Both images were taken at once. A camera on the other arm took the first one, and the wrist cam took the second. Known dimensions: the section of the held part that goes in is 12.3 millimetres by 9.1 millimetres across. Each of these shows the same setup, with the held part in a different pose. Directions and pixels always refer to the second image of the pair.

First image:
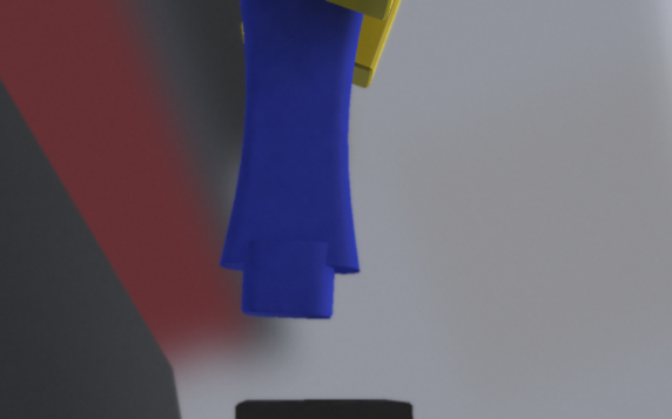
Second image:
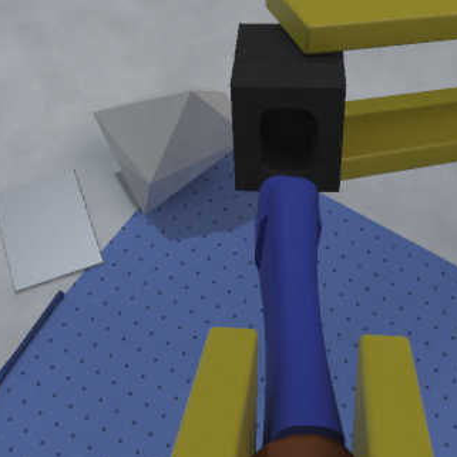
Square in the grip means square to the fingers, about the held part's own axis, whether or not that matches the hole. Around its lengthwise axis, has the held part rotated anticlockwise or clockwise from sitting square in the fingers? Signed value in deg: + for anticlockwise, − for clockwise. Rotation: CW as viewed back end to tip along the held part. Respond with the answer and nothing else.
-7.2
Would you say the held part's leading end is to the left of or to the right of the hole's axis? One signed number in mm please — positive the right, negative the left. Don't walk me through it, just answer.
0.0
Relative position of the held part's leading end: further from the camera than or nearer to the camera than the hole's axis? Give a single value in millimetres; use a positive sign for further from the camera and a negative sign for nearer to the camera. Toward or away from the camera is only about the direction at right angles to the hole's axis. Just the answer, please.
4.4
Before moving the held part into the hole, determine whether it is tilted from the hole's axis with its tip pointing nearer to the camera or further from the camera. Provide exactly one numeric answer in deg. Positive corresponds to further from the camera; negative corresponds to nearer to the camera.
2.8
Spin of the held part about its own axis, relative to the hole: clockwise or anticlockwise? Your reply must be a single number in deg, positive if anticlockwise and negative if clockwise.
-7.7
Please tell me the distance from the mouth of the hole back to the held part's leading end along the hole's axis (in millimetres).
11.6

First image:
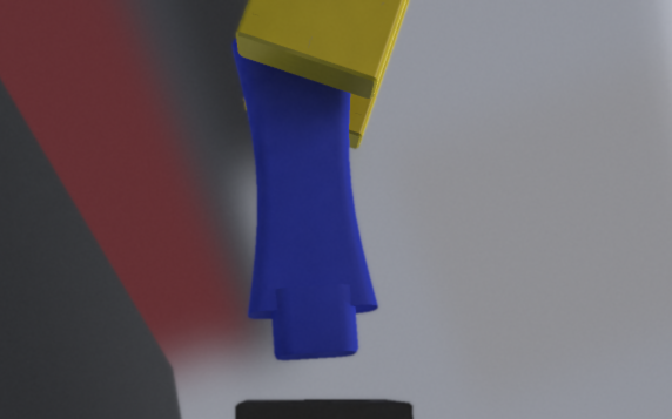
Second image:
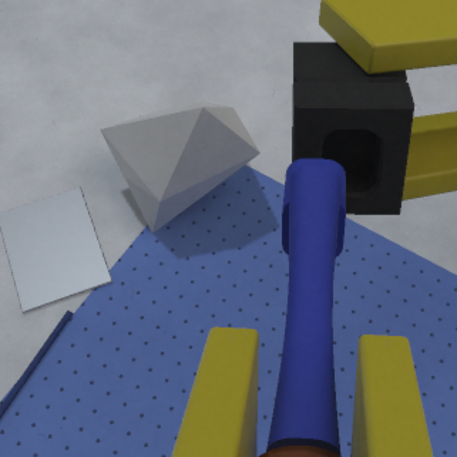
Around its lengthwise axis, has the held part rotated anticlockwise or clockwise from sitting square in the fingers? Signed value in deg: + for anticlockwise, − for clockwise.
0.0
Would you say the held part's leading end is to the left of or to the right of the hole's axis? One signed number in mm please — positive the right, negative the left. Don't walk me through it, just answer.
-5.9
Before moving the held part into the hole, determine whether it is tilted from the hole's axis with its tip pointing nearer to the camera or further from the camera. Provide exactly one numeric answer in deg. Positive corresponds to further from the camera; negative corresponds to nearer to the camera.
-3.2
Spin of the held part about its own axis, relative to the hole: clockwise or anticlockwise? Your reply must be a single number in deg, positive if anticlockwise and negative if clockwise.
0.0
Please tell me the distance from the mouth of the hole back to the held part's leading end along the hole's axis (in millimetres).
6.4

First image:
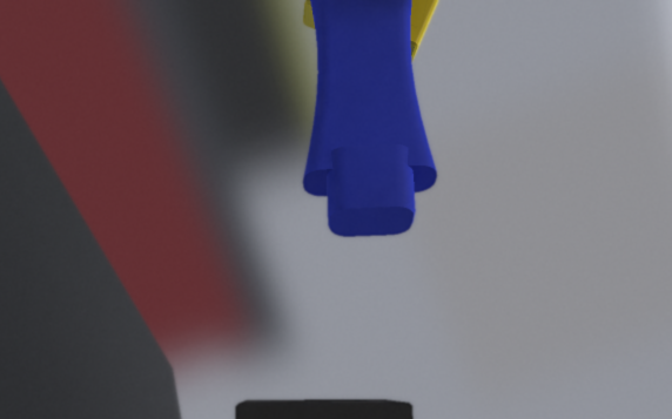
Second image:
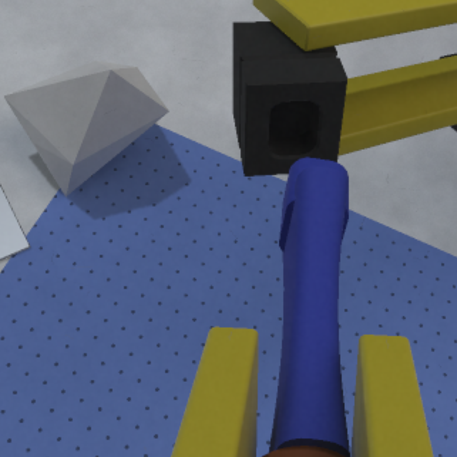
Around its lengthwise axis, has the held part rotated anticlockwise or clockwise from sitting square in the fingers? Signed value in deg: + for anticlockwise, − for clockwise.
-8.4
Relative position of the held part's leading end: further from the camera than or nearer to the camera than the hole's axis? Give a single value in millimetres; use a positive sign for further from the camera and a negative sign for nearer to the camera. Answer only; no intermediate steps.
-7.5
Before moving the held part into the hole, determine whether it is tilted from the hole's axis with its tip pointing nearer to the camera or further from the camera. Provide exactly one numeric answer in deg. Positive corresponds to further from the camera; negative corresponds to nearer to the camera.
3.5
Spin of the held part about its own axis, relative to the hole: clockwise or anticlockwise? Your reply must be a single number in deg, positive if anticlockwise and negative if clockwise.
-5.9
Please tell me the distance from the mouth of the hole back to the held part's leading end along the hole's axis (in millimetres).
25.1

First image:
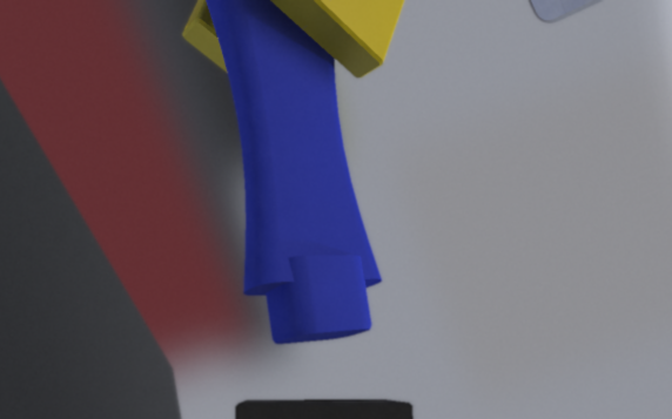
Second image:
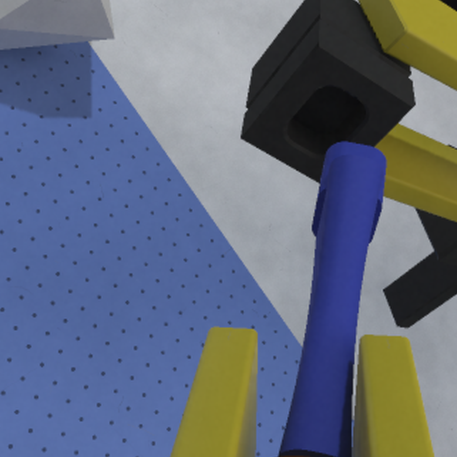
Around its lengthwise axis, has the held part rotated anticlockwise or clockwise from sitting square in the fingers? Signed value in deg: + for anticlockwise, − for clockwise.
-6.1
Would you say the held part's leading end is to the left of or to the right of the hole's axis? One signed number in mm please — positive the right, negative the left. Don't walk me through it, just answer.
4.2
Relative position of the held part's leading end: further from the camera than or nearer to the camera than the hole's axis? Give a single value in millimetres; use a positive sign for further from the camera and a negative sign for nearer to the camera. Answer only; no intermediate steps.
3.0
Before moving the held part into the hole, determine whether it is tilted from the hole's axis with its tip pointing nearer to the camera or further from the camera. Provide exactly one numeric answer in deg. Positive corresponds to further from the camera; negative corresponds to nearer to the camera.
-5.5
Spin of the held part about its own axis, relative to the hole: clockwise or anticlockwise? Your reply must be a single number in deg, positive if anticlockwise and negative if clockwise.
27.5
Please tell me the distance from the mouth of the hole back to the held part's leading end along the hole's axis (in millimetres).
8.3
